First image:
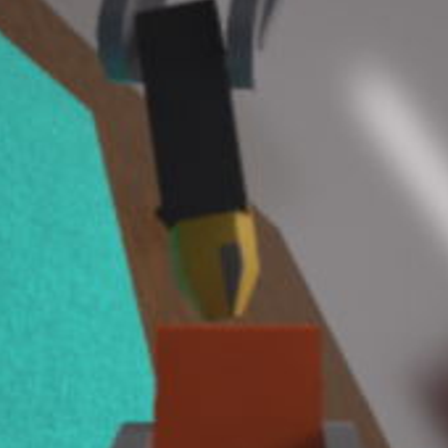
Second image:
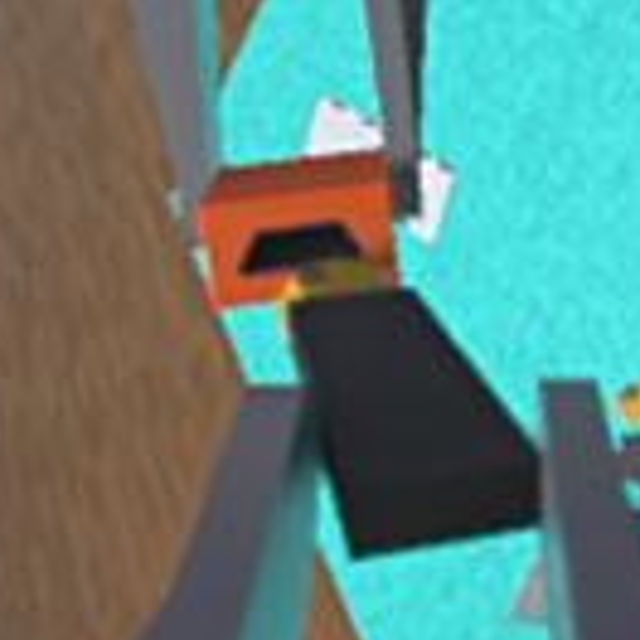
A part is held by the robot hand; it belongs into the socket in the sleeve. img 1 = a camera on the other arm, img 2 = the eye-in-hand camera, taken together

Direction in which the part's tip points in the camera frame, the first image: [0.16, 0.96, -0.24]
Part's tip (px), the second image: (327, 267)
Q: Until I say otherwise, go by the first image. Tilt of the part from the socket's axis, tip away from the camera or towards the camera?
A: Towards
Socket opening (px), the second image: (301, 247)
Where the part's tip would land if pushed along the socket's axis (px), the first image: (222, 333)
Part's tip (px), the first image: (222, 318)
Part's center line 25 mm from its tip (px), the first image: (202, 182)
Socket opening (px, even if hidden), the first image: (240, 331)
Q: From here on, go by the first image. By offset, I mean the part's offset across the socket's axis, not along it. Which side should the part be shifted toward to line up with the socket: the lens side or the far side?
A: the lens side
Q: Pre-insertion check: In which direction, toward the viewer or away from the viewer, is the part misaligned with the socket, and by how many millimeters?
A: Away from the viewer, 2.6 mm
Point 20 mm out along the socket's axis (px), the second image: (294, 294)
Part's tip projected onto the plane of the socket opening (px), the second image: (327, 262)
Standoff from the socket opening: 2.5 mm
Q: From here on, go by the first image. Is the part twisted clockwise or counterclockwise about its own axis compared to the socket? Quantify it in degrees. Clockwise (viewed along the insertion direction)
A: 5.2 deg clockwise
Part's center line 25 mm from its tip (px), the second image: (363, 338)
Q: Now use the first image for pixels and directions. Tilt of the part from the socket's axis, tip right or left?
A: Right
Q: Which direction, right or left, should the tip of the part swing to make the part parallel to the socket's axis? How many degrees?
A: 9.1 deg left
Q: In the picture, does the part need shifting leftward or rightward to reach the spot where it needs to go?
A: It needs shifting rightward.
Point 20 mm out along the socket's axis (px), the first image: (241, 214)
